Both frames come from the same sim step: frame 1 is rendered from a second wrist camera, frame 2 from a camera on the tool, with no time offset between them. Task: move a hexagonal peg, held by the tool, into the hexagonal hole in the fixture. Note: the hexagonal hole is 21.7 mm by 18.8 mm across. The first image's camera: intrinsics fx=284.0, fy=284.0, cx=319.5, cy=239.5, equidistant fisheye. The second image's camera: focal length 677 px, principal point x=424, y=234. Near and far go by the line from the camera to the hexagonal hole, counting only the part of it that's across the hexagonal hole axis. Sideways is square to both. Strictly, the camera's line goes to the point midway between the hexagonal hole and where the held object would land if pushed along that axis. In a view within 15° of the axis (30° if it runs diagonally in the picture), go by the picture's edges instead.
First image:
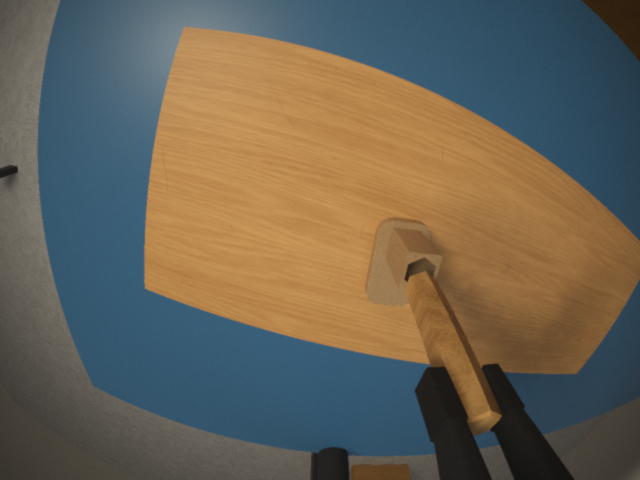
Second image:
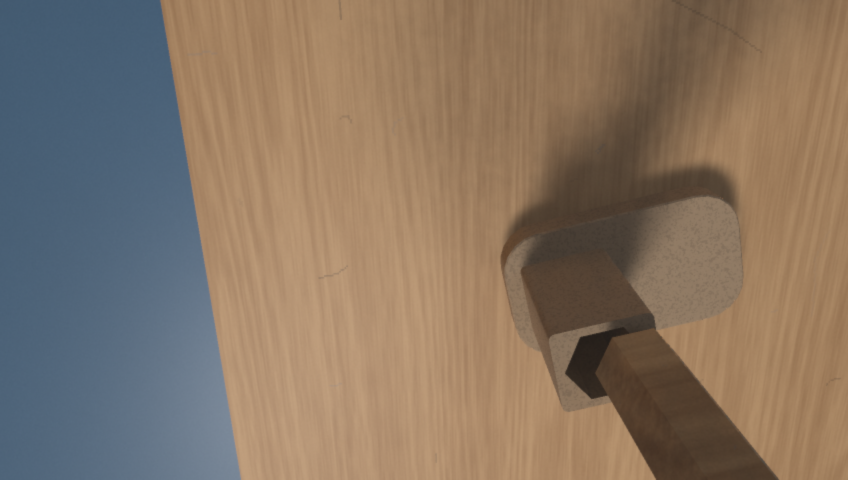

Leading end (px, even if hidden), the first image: x=420, y=284
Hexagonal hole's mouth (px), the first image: x=420, y=273
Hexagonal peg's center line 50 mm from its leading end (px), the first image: x=445, y=341
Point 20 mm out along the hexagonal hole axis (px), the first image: x=430, y=290
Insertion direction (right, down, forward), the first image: [0.02, -0.38, 0.92]
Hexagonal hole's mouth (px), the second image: x=607, y=363
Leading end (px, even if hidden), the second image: x=634, y=361
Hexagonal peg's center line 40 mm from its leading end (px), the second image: x=712, y=473
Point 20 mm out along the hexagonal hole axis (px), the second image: x=632, y=412
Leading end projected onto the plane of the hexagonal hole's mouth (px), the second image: x=631, y=355
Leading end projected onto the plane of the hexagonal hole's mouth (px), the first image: x=418, y=281

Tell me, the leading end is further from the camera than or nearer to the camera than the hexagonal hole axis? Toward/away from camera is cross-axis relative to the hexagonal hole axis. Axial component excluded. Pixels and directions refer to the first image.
Further

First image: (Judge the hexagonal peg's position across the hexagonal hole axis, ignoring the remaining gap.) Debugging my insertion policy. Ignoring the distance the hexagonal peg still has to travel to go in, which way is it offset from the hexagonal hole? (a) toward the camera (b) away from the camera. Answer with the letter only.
b

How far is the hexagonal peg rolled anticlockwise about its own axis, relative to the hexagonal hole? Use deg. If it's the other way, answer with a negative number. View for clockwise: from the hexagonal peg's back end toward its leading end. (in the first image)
-2

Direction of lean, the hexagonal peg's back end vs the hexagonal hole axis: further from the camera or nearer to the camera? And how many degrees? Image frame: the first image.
Further, 1°

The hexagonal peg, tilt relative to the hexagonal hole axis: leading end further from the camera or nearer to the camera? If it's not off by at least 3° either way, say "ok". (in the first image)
ok

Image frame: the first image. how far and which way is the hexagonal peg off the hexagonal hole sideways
3.5 mm left

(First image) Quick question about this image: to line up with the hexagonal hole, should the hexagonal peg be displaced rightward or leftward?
It should be displaced rightward.

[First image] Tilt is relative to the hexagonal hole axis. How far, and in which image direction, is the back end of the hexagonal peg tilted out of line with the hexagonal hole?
2° to the left

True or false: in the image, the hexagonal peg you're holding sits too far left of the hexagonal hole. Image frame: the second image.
False

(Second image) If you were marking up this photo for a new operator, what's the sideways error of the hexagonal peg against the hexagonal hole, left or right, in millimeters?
Right, 6.1 mm
